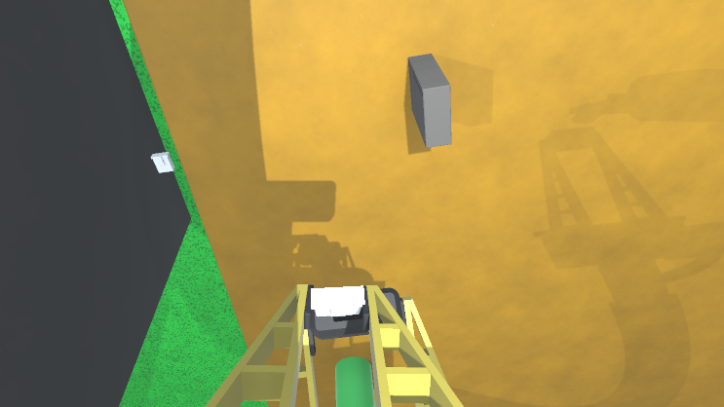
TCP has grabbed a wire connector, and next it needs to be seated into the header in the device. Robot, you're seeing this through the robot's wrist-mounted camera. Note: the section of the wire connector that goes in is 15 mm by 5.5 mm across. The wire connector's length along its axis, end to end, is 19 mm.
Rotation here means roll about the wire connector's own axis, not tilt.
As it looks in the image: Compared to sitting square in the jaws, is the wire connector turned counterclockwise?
Yes
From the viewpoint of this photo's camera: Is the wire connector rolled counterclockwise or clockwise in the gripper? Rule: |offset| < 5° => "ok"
ok
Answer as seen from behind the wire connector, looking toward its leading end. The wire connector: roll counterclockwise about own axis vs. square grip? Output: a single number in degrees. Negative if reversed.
4
